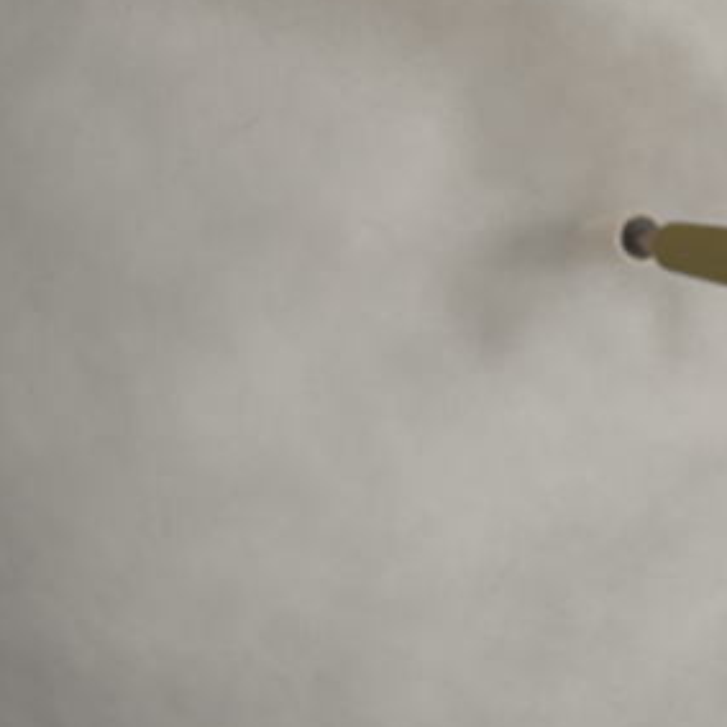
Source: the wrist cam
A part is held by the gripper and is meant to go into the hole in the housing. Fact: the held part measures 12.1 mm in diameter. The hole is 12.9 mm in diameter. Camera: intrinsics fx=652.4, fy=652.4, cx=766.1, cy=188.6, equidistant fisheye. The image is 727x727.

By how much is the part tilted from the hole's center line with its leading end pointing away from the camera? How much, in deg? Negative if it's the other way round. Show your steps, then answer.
If it were straight, the part would be seen about 22° from end-on
It's seen about 22° from end-on
Its tail end leans 22 - 22 = 0°
Answer: 0
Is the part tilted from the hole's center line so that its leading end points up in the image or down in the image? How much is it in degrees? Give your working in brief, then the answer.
Leading end at [636, 239]
30 mm back along its center line: [685, 248]
If it were straight, that would be at [685, 233]
The difference has a component of 14.9 px down in the image
At about 4.39 px/mm, that's 14.9 / 4.39 = 3.4 mm
Its tail end leans asin(3.4 / 30) = 7° that way, so its leading end points up in the image
Answer: 7° up
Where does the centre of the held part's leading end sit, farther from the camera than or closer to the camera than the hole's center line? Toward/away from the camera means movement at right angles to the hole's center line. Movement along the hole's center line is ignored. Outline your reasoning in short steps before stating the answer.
Leading end at [636, 239], hole at [641, 238]
Gap along the axis ≈ 7.9 mm
Pushed straight in, it lands at [626, 240]
Its miss has a component of 15.5 px closer to the camera
Scale that way ≈ 3.29 px/mm
Offset = 15.5 / 3.29 = 4.7 mm
Answer: Closer
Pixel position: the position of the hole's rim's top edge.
[638, 215]
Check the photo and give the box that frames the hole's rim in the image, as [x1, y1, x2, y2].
[620, 215, 662, 260]
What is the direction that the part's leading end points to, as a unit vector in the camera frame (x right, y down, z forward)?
[-0.55, 0.00, 0.84]
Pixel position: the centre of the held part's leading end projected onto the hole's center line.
[652, 236]
